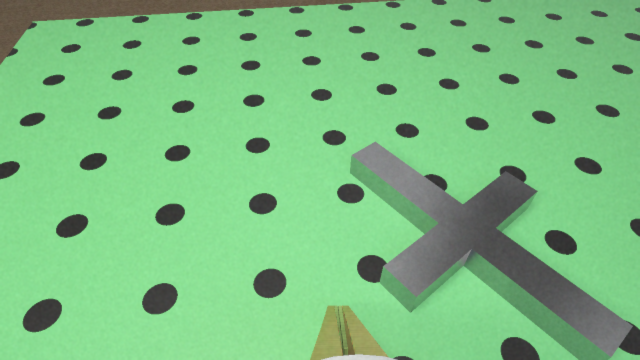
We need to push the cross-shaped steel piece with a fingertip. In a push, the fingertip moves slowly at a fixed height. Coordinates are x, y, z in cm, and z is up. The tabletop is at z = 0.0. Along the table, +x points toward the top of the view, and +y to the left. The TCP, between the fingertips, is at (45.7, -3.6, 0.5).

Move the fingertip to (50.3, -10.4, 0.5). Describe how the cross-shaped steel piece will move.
It slides along with almost no turn.

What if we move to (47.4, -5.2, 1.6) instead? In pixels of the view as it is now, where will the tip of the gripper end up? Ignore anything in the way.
(372, 270)
